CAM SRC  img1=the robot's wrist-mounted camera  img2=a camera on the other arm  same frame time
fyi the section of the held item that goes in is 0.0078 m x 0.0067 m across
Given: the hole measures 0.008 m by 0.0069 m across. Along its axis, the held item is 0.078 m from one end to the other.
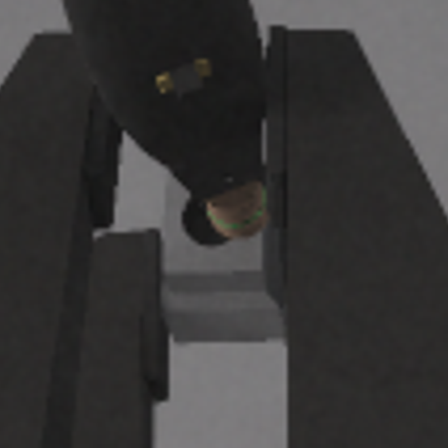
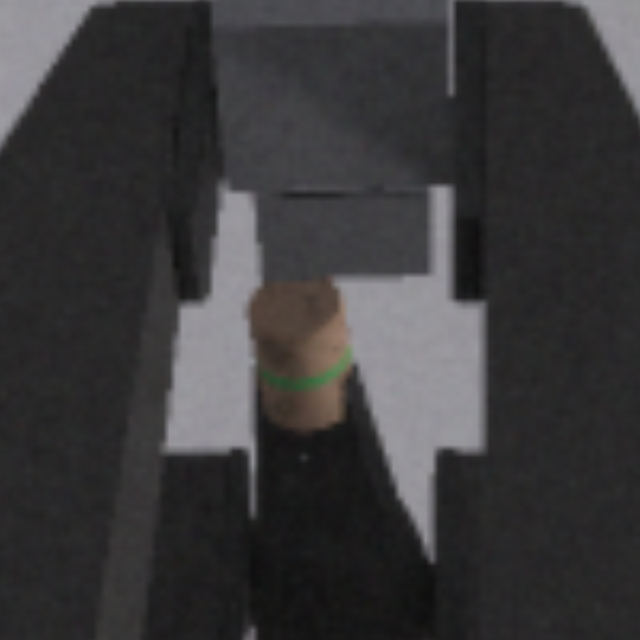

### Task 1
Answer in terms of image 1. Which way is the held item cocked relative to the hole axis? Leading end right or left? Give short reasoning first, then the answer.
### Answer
Leading end at (241, 211)
30 mm back along its center line: (192, 91)
If it were straight, that would be at (211, 93)
The difference has a component of 18.3 px left
At about 10.74 px/mm, that's 18.3 / 10.74 = 1.7 mm
Its tail end leans asin(1.7 / 30) = 3° that way, so its leading end points right
Final answer: right
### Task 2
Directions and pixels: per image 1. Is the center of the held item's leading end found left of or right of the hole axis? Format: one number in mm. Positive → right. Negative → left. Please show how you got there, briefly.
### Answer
Leading end at (241, 211), hole at (213, 216)
Gap along the axis ≈ 6.5 mm
Pushed straight in, it lands at (246, 232)
Its miss has a component of 28.0 px right
Scale that way ≈ 8.73 px/mm
Offset = 28.0 / 8.73 = 3.2 mm
Final answer: 3.2
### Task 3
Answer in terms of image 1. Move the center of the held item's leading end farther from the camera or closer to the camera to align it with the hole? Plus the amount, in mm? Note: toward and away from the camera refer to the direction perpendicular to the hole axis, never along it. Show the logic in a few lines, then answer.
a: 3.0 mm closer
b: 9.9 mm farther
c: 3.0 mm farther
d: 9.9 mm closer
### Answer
Image 1: leading end at (241, 211), hole at (213, 216)
Image 2: leading end at (294, 303), hole at (347, 210)
Let g be the gap along the axis, d the offset away from image 1's camera, and s the offset to the right in image 1
s ≈ 3.2 mm
In image 1 it looks -0.4 mm out along the axis: 0.38 g + 0.92 d - 0.02 s = -0.4
In image 2 it looks 6.1 mm out along the axis: 0.75 g - 0.63 d - 0.2 s = 6.1
Solving: g = 6.4 mm, d = -3.0 mm
Final answer: c
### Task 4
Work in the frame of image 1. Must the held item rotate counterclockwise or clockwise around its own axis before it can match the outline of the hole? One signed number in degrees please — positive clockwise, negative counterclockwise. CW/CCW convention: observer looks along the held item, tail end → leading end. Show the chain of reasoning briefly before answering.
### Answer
Across its leading end, its midline runs from (213, 223) to (269, 200)
Matched to the hole, that would run from (211, 213) to (270, 210)
So it's rolled about 20° counterclockwise
Final answer: 20
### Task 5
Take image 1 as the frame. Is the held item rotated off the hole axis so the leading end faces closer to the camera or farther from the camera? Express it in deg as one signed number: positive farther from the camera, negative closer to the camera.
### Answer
-1
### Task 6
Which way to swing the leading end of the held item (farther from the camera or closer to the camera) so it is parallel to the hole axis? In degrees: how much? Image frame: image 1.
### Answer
1 deg farther
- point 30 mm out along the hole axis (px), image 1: (179, 104)
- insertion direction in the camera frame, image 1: [0.06, 0.47, 0.88]
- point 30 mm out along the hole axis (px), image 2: (364, 506)
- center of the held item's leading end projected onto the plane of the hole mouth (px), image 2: (289, 233)
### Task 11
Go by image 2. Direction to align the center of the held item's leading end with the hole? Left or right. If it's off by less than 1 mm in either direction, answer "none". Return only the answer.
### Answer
right
